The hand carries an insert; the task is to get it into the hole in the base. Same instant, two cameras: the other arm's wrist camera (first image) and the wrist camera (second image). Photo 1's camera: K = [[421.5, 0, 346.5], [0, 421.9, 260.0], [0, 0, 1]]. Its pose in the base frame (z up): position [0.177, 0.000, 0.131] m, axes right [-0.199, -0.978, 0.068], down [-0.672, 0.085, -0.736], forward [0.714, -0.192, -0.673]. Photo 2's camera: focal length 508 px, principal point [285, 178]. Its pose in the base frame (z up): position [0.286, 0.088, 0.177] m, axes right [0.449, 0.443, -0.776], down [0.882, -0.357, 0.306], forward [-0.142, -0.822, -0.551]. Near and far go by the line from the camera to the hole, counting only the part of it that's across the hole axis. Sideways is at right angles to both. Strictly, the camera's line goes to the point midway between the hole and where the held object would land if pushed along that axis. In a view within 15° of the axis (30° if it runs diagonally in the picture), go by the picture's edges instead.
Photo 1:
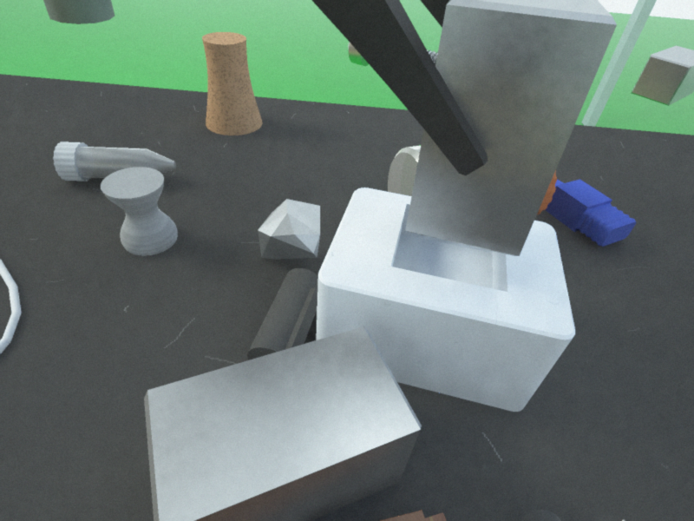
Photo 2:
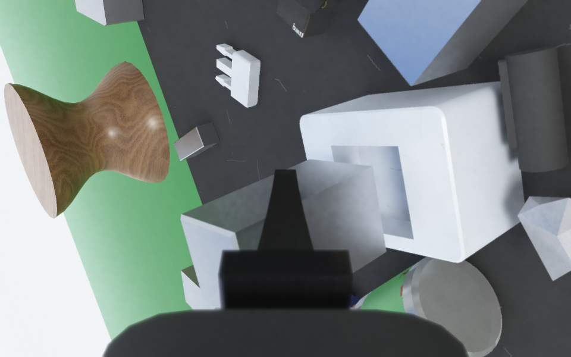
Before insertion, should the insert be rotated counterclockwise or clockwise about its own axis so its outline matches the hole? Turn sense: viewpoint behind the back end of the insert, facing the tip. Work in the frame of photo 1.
counterclockwise
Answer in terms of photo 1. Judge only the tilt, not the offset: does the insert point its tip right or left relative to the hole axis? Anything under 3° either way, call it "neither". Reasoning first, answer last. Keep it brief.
Tip at [464, 216]
50 mm back along its center line: [512, 50]
If it were straight, that would be at [517, 52]
The difference has a component of 4.7 px left
At about 4.18 px/mm, that's 4.7 / 4.18 = 1.1 mm
Its back end leans asin(1.1 / 50) = 1° that way, so its tip points right
So: neither
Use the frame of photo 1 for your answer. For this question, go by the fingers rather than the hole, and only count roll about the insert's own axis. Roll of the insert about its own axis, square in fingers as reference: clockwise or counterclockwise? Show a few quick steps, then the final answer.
Across its tip, its midline runs from [417, 206] to [513, 226]
Square in the fingers, that would run from [422, 199] to [511, 234]
So it's rolled about 17° counterclockwise
So: counterclockwise
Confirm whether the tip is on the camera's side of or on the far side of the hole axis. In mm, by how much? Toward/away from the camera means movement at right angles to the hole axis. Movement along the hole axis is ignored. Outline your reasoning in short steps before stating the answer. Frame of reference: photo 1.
Photo 1: tip at [464, 216], hole at [451, 243]
Photo 2: tip at [348, 202], hole at [370, 190]
Let g be the gap along the axis, d the offset away from photo 1's camera, and s the offset to the right in photo 1
s ≈ 1.5 mm
In photo 1 it looks 9.5 mm out along the axis: 0.79 g + 0.61 d = 9.5
In photo 2 it looks 0.8 mm across the axis (down is positive): 0.87 d - 0.49 s = 0.8
Solving: g = 10.7 mm, d = 1.8 mm
So: 1.8 mm to the far side
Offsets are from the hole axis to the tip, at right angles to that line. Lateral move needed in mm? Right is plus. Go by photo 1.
-1.5 mm
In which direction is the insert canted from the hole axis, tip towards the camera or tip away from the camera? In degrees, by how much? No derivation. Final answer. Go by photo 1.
1° towards
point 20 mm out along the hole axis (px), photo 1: [466, 193]
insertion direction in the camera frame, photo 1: [-0.07, 0.74, 0.67]
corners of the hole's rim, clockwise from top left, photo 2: [330, 145], [398, 146], [413, 239], [347, 226]
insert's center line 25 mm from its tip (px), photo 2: [300, 227]
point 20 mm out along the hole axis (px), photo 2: [333, 207]
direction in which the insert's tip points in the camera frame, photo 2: [0.76, -0.33, 0.56]
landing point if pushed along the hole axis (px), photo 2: [367, 193]
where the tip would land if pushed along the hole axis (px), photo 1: [456, 241]
